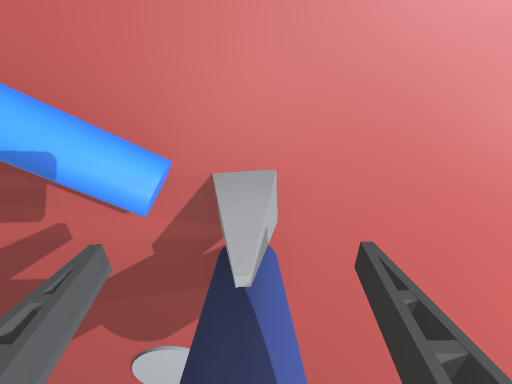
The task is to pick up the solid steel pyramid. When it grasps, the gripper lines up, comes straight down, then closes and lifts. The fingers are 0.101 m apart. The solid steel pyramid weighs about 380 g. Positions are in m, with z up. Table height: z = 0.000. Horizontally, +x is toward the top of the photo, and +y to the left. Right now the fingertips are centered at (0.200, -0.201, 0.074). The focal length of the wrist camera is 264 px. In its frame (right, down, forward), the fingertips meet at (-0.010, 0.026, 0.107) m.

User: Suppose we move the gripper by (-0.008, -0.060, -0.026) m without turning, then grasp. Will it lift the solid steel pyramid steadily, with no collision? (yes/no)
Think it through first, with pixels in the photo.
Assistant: Open fingertips: (255, 232) and (455, 230)
Their height above the table: 0.049 m
Way in: a finger hits the solid steel pyramid at (250, 273).
Answer: no
